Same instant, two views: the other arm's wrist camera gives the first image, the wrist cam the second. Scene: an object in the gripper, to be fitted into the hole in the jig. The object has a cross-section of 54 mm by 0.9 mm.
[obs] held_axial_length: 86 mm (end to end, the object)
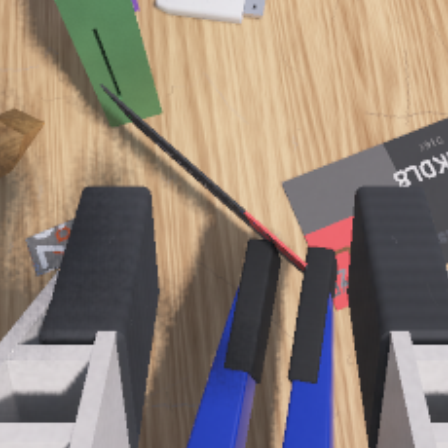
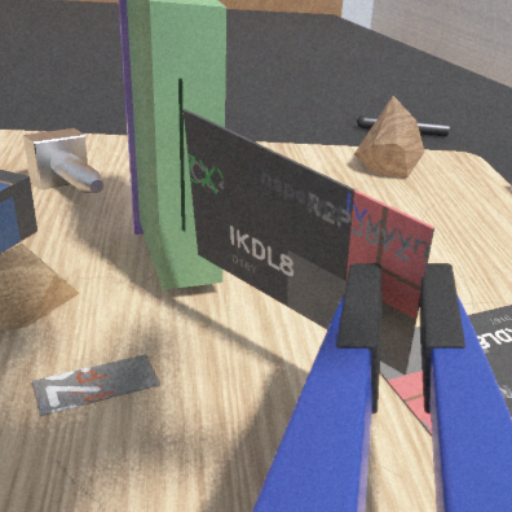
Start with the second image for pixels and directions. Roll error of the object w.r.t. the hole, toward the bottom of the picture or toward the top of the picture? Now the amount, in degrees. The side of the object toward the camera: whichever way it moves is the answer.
8 deg down
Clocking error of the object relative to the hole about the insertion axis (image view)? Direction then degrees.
CCW 8 deg
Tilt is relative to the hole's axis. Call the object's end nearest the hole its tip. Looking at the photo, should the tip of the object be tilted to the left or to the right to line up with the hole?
To the right.
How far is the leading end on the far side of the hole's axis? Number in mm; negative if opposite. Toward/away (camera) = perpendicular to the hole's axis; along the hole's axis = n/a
3.2
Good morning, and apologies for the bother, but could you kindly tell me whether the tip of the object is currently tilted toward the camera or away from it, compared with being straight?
Toward
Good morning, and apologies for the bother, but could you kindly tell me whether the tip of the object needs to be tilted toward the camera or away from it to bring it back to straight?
Away
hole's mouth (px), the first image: (108, 67)
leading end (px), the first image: (119, 106)
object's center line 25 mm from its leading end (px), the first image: (170, 151)
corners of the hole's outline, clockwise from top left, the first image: (92, 30), (96, 29), (122, 98), (119, 98)
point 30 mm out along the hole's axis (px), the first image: (127, 141)
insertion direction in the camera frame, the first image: [-0.29, -0.84, 0.45]
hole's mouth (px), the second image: (182, 160)
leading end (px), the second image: (191, 187)
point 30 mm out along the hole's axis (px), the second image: (201, 198)
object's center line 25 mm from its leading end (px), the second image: (250, 219)
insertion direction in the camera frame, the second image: [-0.45, -0.51, 0.73]
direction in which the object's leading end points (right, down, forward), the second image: [-0.83, -0.43, 0.35]
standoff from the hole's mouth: 14.6 mm
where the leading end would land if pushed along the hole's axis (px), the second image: (182, 170)
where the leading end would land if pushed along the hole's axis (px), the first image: (111, 71)
